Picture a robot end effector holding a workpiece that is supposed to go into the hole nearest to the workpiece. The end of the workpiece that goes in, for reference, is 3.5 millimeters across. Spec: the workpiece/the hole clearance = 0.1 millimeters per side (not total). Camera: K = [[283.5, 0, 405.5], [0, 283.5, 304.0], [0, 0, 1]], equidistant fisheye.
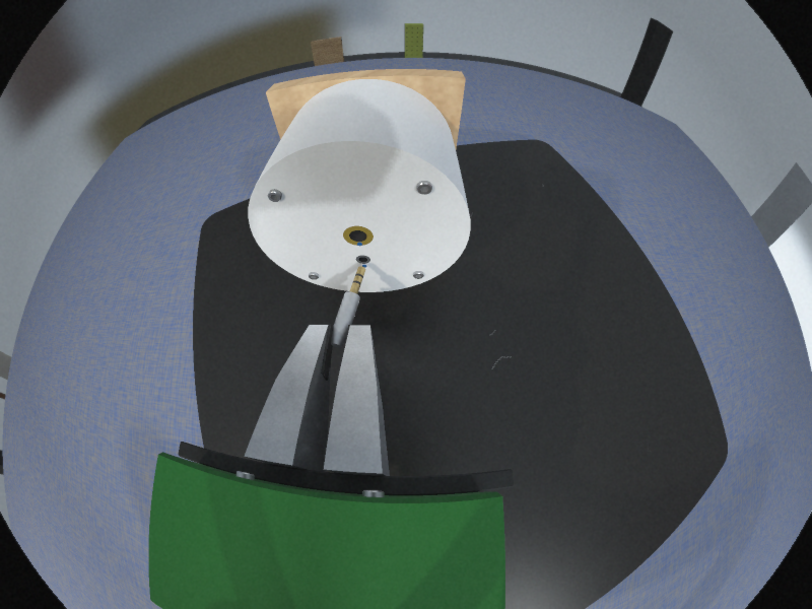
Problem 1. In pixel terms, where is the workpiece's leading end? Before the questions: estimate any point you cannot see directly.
[362, 267]

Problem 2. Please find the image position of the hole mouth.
[363, 259]

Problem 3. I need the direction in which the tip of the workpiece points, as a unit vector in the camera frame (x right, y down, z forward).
[0.21, -0.87, 0.45]

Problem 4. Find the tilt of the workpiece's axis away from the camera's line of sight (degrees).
58°

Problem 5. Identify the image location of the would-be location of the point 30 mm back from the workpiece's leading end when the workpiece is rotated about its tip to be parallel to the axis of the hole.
[356, 334]

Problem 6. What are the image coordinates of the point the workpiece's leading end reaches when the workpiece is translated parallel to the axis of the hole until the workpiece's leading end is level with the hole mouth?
[363, 260]

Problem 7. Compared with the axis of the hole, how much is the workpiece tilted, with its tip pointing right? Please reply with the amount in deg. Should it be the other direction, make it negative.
12

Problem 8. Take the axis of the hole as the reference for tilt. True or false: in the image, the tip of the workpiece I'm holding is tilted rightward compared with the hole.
True

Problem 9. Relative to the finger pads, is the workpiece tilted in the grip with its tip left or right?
right

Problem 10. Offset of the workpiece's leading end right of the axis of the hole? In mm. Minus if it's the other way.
0

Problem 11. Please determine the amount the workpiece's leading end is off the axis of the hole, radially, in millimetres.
0 mm
